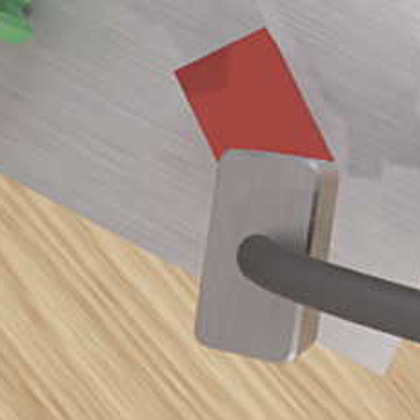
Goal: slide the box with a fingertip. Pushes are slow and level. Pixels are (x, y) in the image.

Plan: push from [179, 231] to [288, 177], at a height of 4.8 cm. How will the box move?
It slides, and turns counterclockwise by about 40° (seen from above).
